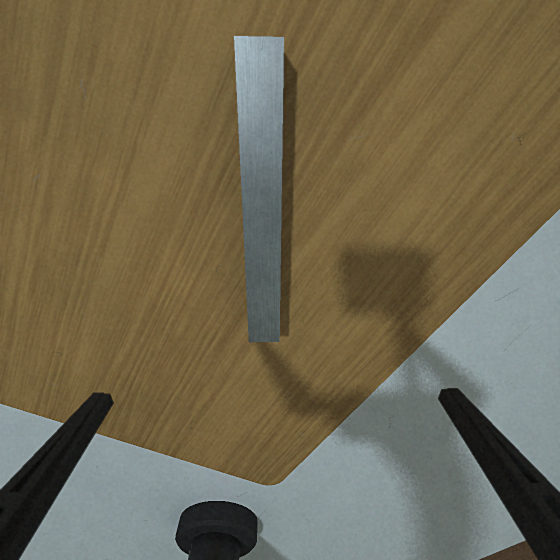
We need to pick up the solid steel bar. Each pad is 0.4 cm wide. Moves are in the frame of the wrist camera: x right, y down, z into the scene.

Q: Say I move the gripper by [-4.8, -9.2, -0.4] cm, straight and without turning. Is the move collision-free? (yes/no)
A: yes
